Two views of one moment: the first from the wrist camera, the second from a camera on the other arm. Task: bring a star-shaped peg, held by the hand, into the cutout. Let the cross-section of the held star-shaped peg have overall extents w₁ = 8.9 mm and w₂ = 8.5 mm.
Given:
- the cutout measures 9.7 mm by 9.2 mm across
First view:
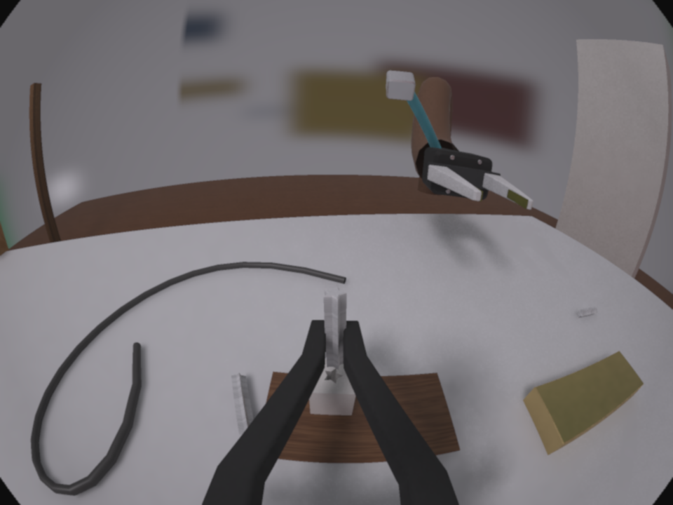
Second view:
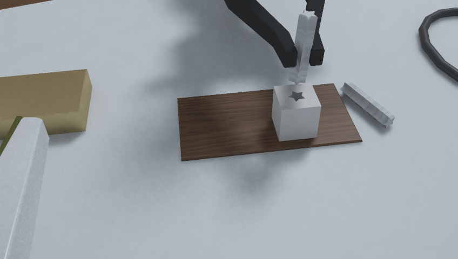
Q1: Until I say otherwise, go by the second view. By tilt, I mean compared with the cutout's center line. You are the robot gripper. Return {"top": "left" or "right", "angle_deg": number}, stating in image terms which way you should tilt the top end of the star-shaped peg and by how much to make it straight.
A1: {"top": "left", "angle_deg": 3.2}
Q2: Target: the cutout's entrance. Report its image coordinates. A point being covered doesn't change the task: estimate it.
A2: [296, 95]
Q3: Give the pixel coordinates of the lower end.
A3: [297, 80]
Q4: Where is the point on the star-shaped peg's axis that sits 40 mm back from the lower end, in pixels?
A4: [308, 14]
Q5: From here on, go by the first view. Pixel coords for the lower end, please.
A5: [335, 363]
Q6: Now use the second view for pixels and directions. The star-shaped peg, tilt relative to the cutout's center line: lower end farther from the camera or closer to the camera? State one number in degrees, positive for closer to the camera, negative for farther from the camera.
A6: -1.2
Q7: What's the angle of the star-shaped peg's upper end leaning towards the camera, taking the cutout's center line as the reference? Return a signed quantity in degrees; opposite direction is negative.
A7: +1.2
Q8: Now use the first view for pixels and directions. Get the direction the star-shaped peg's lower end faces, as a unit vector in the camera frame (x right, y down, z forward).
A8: [0.01, 0.91, 0.42]
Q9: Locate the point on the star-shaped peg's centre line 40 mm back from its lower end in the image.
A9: [334, 293]
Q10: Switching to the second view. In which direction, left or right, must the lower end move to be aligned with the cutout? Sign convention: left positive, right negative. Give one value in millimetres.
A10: -0.7
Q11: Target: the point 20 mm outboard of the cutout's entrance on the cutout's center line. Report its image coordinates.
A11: [299, 66]
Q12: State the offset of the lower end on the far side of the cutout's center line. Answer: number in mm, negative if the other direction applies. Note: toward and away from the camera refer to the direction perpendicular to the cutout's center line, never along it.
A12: -0.2
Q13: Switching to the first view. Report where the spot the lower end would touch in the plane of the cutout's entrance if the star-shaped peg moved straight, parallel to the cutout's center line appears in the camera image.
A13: [334, 375]
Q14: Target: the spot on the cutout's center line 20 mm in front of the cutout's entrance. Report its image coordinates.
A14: [334, 350]
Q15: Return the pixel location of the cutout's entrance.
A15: [332, 375]
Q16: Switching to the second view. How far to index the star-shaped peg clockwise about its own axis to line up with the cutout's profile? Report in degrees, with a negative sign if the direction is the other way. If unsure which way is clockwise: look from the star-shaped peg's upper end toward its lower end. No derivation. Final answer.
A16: 0.0
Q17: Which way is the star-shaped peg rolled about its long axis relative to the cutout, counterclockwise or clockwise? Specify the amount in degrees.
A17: 0.0°
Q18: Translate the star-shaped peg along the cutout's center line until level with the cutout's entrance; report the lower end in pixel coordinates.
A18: [295, 95]
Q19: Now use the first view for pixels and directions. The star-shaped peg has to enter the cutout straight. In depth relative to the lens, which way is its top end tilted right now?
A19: Away from the lens
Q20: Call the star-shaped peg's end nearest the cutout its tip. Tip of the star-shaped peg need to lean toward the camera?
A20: No
